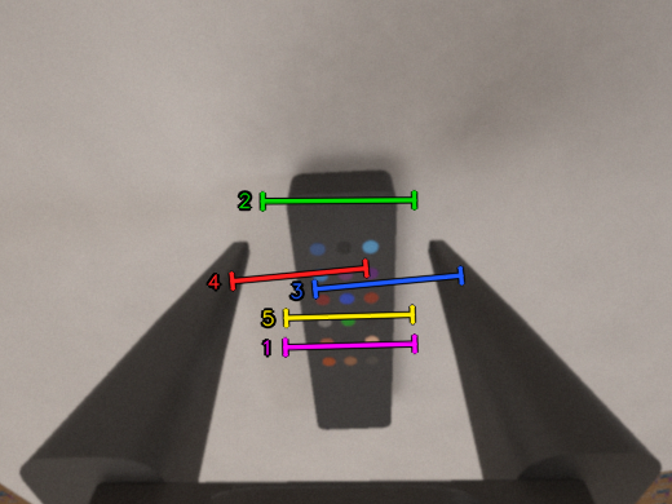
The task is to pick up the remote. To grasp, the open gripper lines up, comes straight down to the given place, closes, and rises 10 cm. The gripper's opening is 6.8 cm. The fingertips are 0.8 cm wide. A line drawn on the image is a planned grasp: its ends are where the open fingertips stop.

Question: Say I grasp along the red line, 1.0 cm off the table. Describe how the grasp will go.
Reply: A finger hits the remote on the way in.
